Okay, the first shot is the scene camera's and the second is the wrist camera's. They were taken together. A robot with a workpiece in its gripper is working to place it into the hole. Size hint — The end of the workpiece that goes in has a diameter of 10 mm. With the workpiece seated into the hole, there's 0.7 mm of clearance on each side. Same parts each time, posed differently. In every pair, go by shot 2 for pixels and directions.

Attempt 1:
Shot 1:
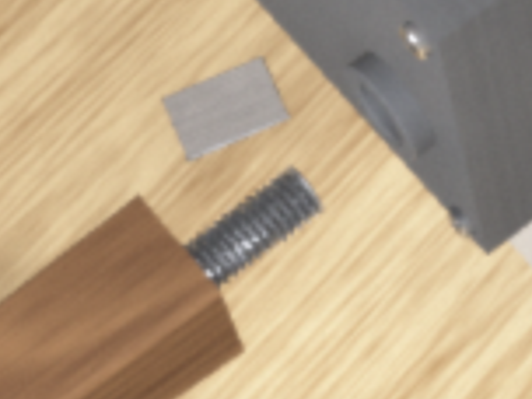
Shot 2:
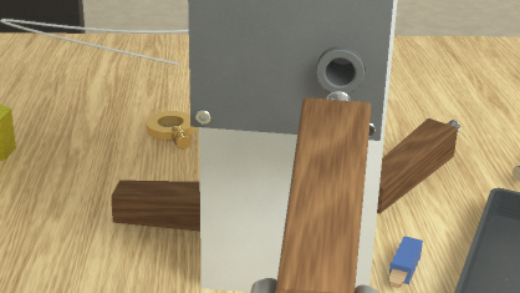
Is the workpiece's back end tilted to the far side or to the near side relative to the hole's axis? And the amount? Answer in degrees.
0 degrees
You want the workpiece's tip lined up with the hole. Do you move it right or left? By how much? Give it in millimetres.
1 mm left
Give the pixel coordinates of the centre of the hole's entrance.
(340, 72)
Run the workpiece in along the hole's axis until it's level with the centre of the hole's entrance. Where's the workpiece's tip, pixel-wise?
(340, 85)

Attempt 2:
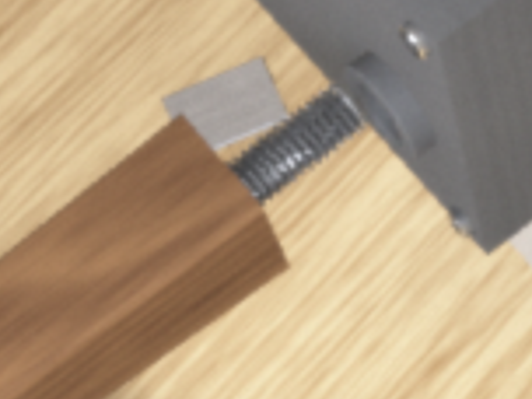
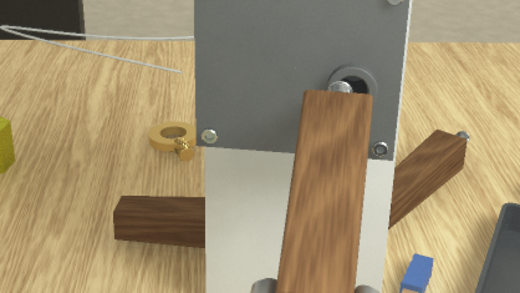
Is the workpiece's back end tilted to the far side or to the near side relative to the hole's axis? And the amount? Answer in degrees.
2 degrees to the far side
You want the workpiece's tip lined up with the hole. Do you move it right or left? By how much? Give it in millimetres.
4 mm right
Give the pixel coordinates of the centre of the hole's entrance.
(352, 91)
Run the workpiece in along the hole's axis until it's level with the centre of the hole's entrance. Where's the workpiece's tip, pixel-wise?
(340, 89)

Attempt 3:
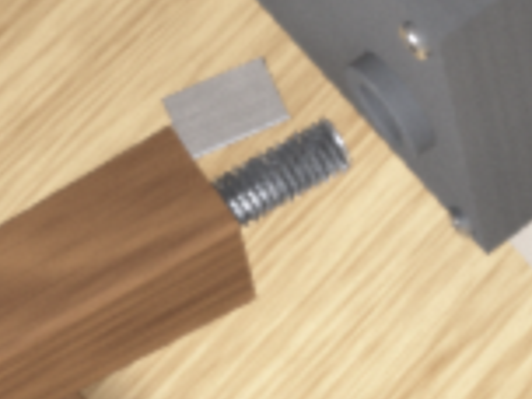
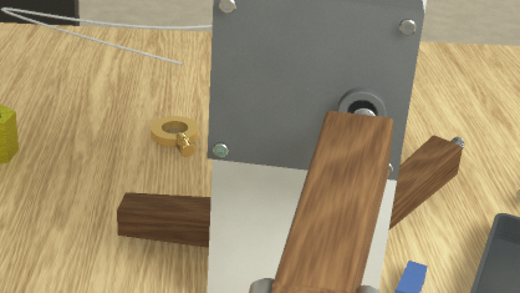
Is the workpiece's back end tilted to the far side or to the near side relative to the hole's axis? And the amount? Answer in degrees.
5 degrees to the near side
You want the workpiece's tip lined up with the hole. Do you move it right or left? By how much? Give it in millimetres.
1 mm left
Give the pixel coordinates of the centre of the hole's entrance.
(361, 114)
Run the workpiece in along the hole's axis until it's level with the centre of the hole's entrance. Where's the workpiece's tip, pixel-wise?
(364, 109)

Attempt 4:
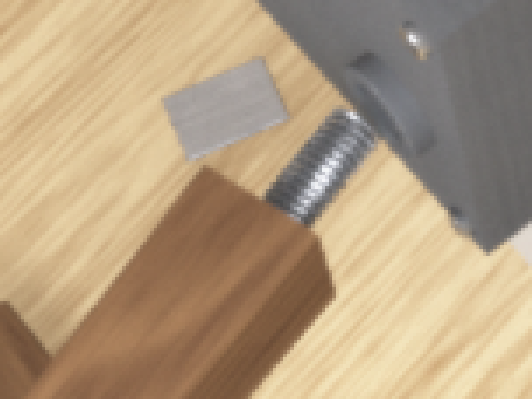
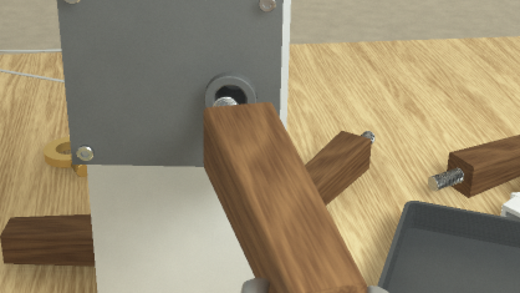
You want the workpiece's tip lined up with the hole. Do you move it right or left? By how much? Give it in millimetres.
1 mm right
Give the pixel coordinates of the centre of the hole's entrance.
(230, 100)
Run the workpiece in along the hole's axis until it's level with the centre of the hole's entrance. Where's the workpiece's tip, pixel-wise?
(225, 104)

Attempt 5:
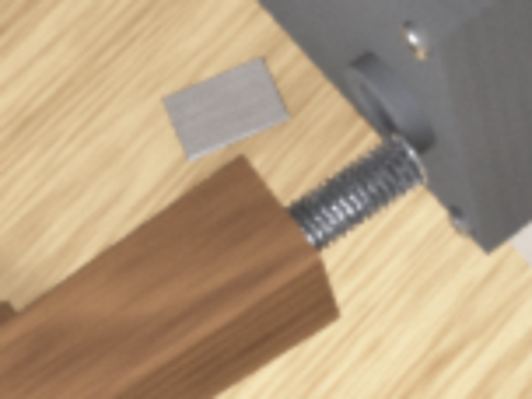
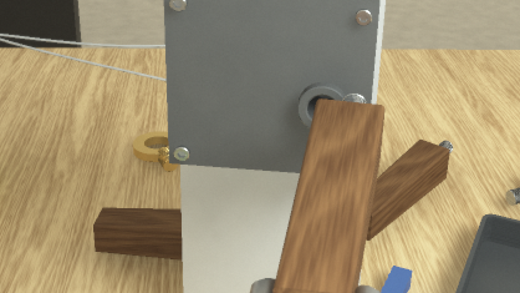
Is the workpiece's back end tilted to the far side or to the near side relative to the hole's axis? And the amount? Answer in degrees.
0 degrees
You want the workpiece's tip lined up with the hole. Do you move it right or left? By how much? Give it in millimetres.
12 mm left
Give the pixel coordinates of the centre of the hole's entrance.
(322, 110)
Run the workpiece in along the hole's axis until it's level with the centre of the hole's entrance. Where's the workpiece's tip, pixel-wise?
(354, 103)
